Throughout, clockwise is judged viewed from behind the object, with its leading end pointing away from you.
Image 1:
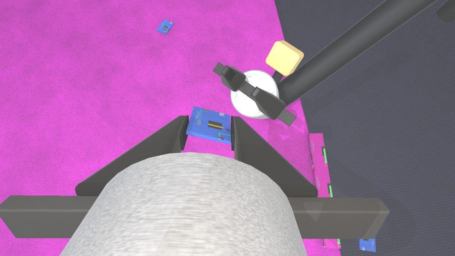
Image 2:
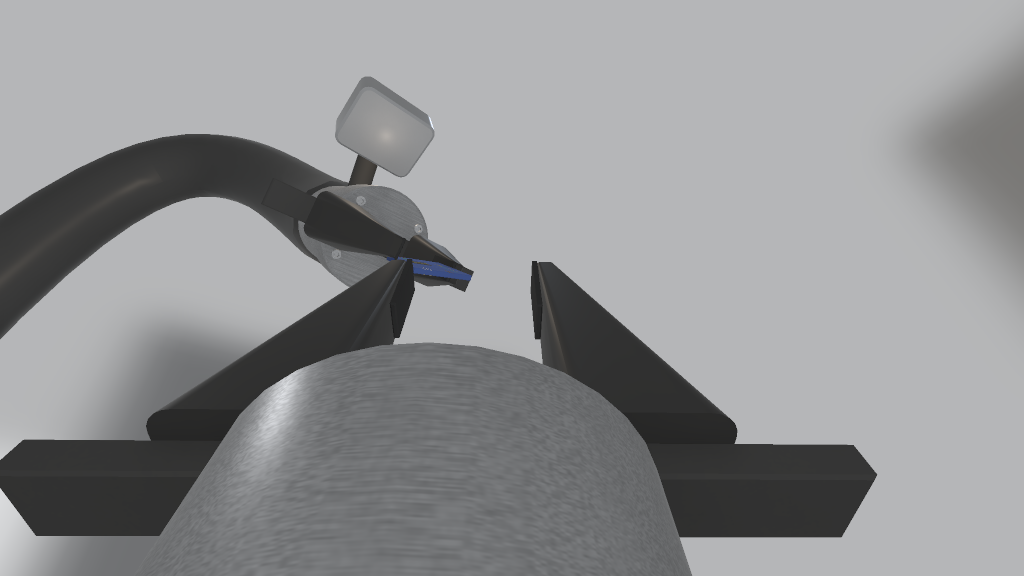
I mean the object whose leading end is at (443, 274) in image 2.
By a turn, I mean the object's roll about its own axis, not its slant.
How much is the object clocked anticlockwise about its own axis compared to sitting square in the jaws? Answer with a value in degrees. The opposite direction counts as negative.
-15
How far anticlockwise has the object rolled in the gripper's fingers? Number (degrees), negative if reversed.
-15
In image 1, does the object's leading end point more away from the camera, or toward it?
Away
